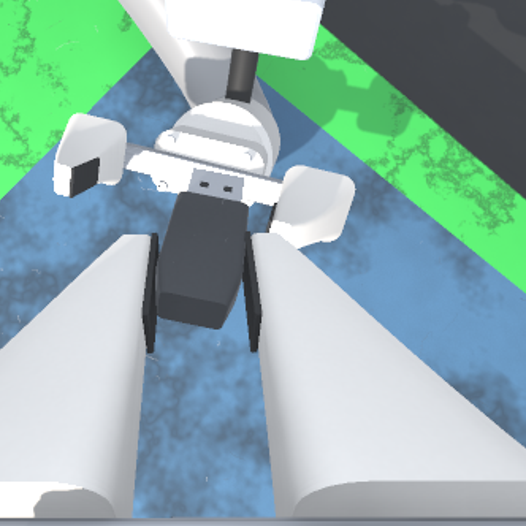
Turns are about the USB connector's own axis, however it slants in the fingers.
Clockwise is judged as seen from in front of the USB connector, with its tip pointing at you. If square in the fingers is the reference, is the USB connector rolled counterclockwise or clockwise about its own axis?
counterclockwise

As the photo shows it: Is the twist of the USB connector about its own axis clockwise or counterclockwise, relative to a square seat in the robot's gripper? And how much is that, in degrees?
8 degrees clockwise

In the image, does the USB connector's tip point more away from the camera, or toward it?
away

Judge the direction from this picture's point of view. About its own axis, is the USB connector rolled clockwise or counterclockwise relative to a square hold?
clockwise
